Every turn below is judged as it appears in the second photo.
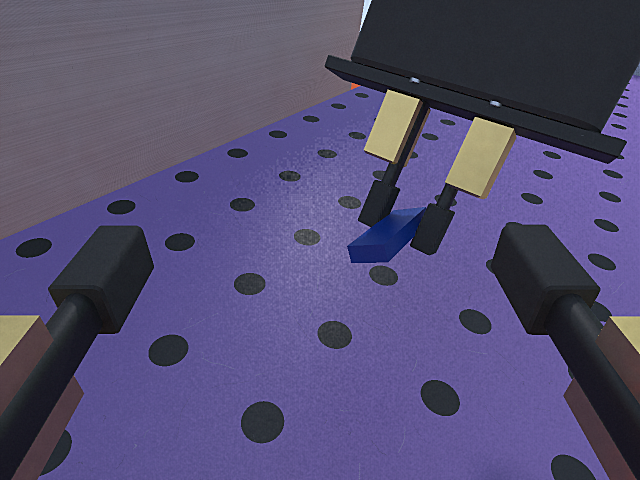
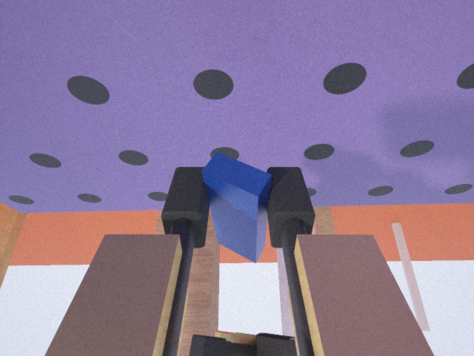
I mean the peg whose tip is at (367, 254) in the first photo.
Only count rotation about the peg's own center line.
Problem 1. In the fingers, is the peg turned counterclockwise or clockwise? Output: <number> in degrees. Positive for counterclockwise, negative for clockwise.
-29.7
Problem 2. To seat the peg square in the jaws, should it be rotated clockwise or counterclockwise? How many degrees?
29.7° counterclockwise
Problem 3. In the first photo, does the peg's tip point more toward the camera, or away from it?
Toward
